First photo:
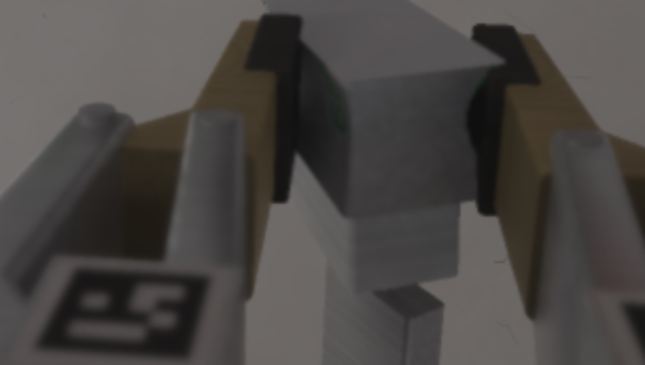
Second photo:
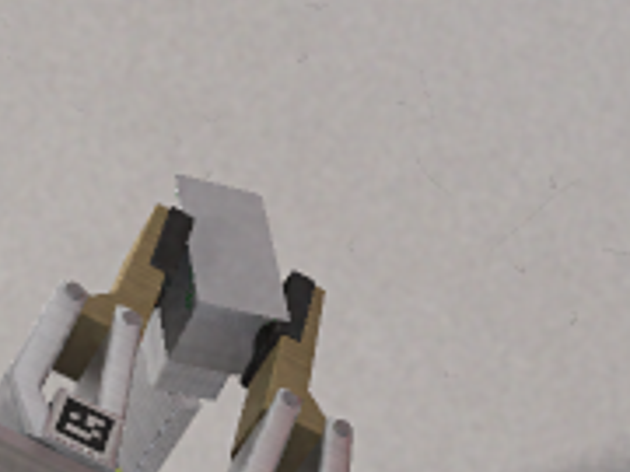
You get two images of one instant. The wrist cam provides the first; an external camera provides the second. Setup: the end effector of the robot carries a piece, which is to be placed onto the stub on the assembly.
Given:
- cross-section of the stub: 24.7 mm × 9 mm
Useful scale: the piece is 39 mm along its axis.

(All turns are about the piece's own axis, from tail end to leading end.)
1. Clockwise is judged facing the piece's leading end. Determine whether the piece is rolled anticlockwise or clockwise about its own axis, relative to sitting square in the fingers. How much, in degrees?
Clockwise, 19°

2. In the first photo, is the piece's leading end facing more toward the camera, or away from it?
Away

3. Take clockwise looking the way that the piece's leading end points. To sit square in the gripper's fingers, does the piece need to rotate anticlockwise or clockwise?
Clockwise
